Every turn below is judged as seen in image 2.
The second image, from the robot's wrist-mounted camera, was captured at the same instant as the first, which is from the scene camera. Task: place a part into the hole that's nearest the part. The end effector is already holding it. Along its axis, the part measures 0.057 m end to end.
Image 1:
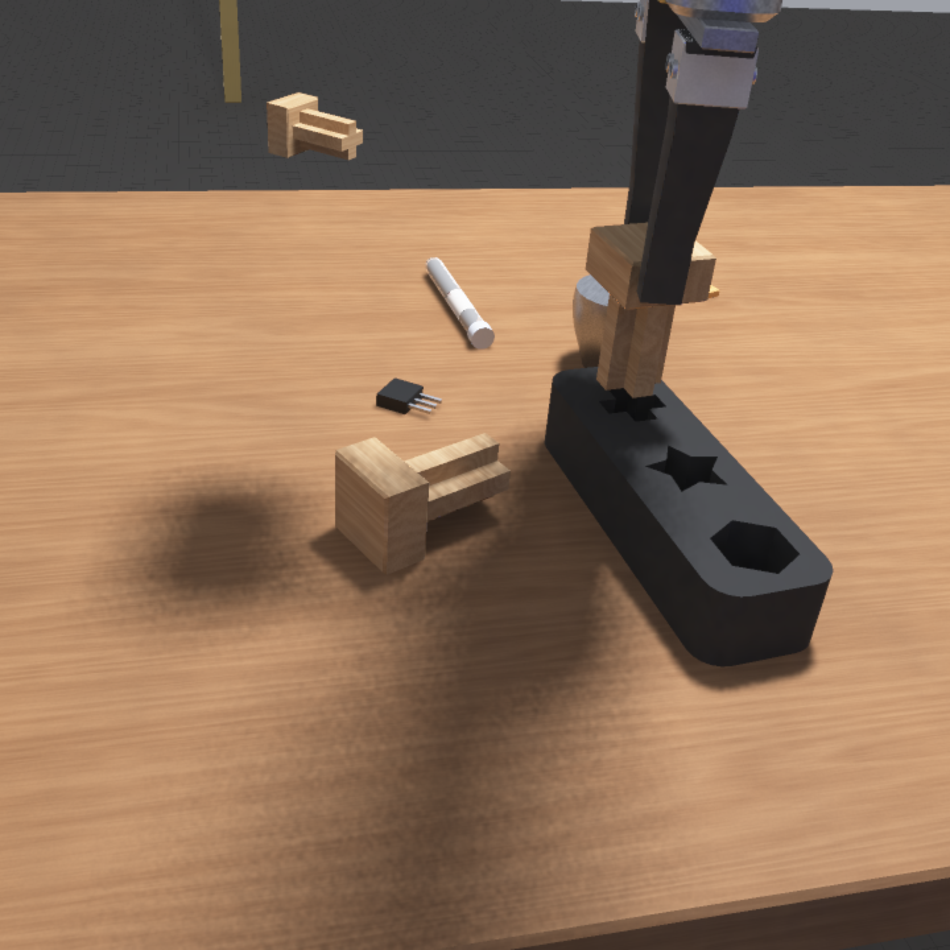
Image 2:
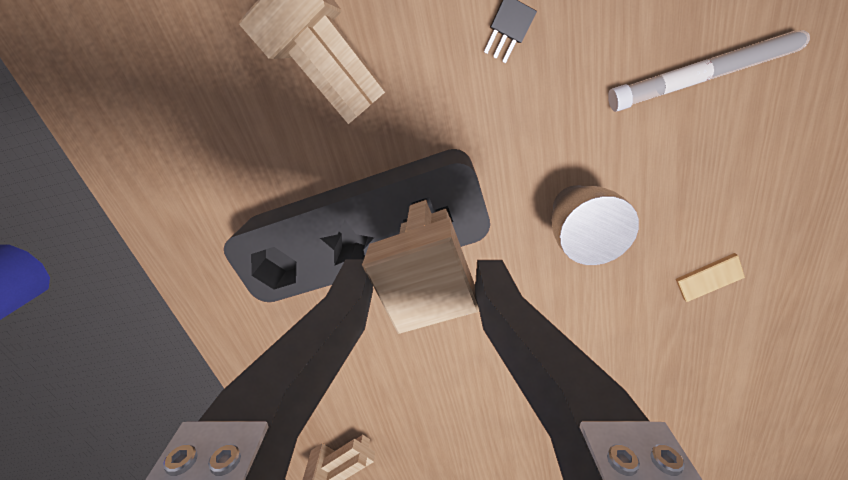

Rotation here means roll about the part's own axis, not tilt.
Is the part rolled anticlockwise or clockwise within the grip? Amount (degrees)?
Anticlockwise, 21 degrees
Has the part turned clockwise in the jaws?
No
